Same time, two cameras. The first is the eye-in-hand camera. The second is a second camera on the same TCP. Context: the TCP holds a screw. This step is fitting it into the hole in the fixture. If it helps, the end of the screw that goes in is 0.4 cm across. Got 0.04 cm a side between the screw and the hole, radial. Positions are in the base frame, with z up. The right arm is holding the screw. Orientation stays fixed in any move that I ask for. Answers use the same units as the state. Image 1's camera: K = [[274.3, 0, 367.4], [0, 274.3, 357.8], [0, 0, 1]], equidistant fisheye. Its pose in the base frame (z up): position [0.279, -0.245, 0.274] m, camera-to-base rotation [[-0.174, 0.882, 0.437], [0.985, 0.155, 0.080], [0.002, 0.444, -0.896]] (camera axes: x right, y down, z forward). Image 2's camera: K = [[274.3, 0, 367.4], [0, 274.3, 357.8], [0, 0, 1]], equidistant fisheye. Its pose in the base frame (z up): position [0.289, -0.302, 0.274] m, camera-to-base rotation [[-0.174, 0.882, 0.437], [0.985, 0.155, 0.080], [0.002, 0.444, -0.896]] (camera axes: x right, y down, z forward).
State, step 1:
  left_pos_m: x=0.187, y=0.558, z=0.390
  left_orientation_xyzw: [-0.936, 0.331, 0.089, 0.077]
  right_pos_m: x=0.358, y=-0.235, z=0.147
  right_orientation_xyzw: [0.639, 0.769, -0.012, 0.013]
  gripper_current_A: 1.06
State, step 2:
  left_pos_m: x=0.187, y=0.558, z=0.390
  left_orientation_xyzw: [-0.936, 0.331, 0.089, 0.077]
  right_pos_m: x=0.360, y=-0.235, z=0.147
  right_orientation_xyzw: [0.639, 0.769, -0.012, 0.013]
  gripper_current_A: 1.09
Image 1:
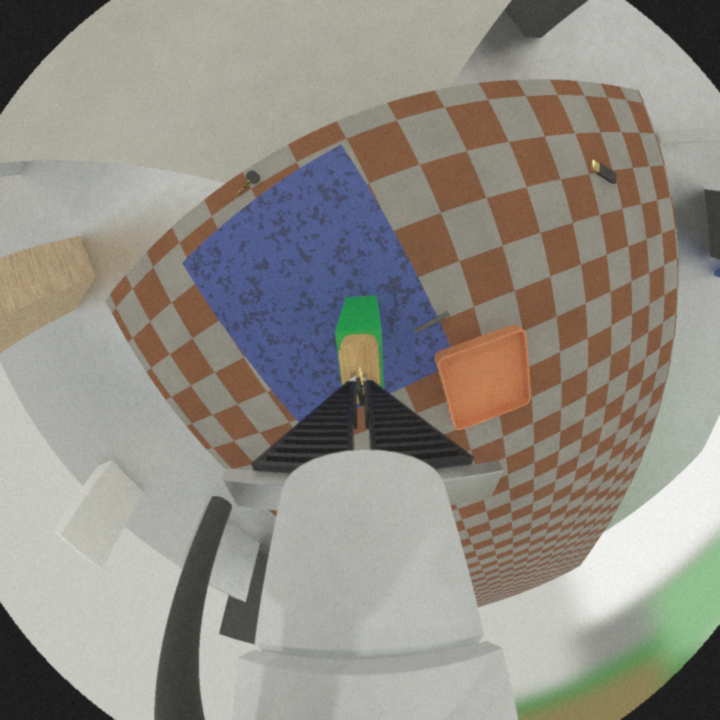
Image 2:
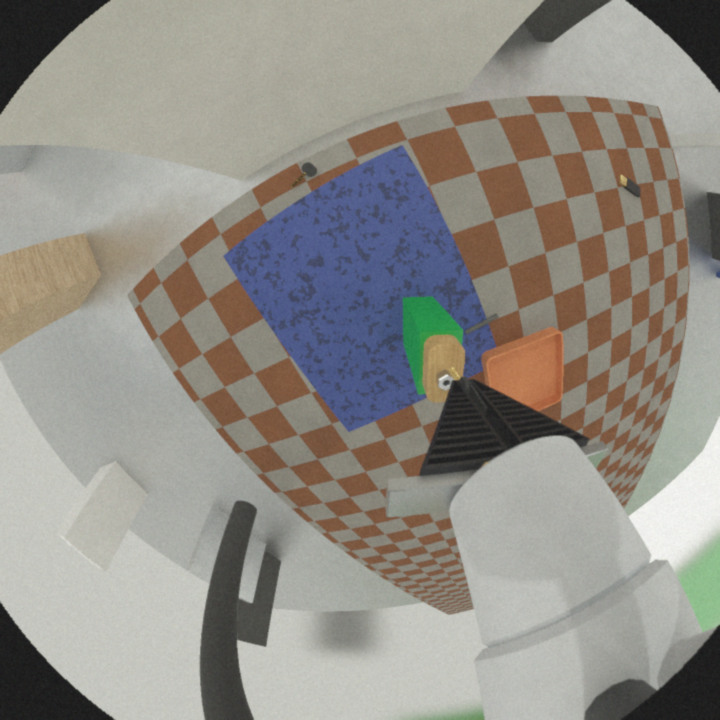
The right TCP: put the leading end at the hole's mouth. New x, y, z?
x=0.371, y=-0.234, z=0.145

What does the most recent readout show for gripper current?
1.09 A

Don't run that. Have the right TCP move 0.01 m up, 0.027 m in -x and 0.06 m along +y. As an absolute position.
x=0.333, y=-0.175, z=0.157
